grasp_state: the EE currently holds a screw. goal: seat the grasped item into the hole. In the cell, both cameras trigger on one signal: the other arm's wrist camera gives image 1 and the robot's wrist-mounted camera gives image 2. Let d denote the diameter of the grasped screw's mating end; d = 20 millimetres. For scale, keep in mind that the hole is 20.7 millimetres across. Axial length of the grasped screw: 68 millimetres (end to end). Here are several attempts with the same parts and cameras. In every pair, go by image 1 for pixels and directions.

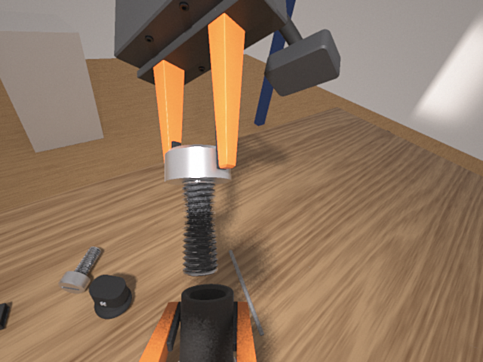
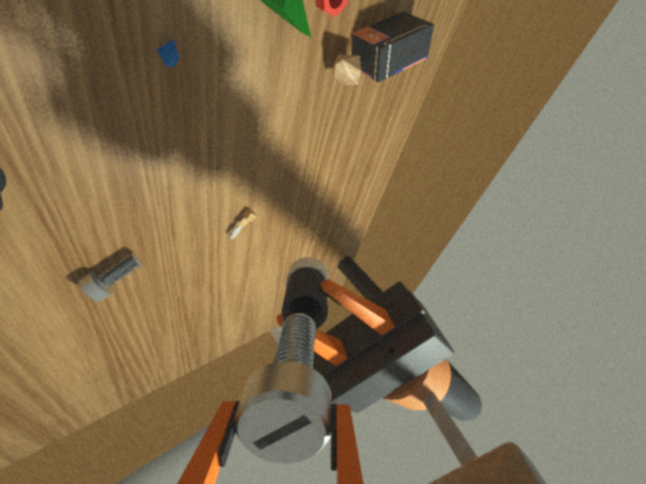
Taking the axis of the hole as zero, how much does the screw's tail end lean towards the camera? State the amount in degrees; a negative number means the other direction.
-1
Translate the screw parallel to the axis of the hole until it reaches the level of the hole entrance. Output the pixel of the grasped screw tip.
[200, 292]

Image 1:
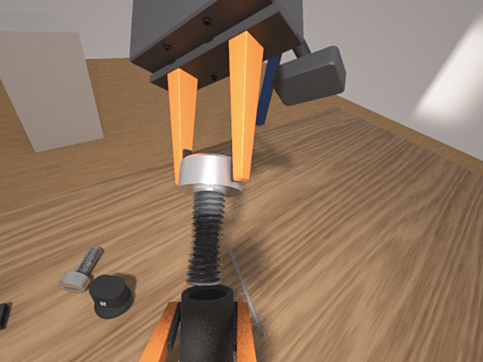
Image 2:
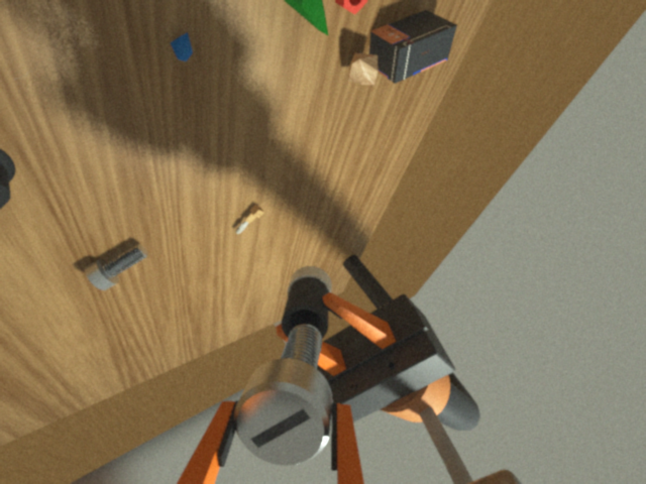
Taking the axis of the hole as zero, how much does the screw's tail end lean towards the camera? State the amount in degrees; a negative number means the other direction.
-8
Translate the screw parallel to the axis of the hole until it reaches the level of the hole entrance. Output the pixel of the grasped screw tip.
[203, 294]

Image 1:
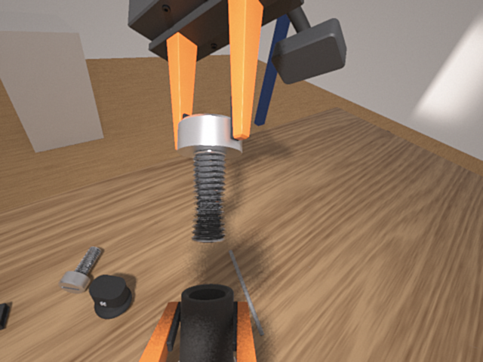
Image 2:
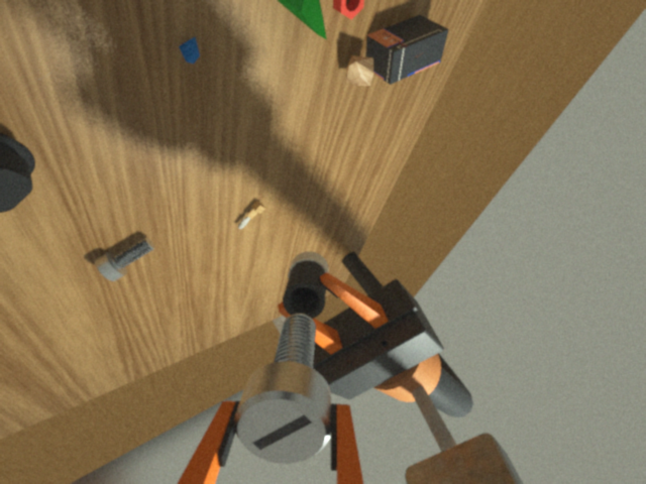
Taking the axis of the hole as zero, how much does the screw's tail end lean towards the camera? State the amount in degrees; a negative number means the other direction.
0
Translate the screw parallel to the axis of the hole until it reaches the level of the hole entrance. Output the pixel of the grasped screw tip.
[207, 291]

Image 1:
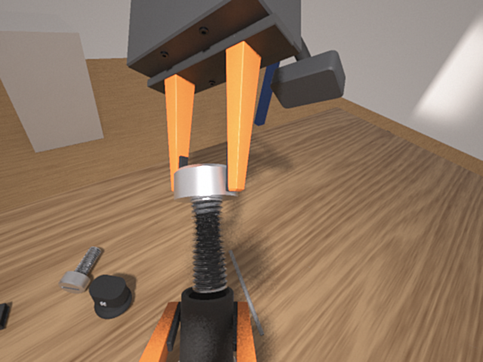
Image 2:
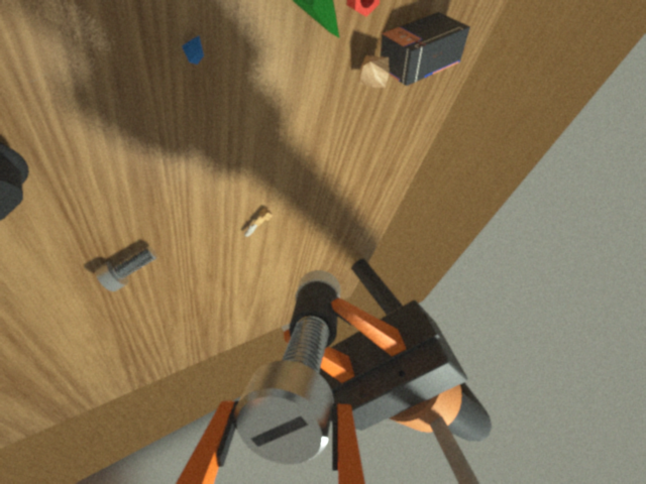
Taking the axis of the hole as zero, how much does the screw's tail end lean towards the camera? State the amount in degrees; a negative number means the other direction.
-5
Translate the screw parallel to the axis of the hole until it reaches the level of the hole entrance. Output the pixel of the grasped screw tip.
[210, 290]
